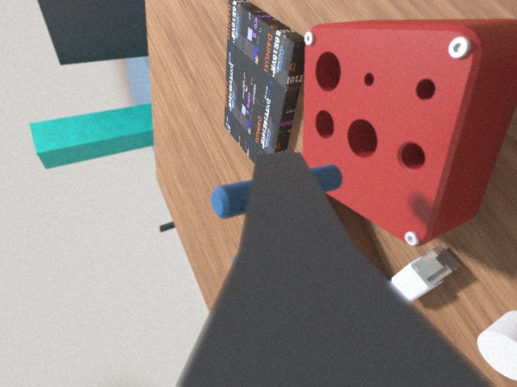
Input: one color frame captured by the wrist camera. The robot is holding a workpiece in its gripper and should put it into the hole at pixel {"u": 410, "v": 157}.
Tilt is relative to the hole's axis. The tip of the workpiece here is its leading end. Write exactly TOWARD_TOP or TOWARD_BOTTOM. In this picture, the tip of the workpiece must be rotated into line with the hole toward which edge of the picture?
TOWARD_TOP

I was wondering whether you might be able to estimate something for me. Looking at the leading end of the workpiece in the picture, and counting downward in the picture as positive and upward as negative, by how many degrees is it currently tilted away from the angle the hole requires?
+4°

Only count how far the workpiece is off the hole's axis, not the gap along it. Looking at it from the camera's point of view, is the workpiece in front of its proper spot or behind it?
behind

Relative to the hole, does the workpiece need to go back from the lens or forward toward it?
Forward toward the lens, 13 mm.

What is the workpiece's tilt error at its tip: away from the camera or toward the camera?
The tip is off by 10° away from the camera.

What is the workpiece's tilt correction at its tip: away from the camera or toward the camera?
The tip needs 10° toward the camera.

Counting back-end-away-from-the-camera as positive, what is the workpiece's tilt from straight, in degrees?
-10 degrees
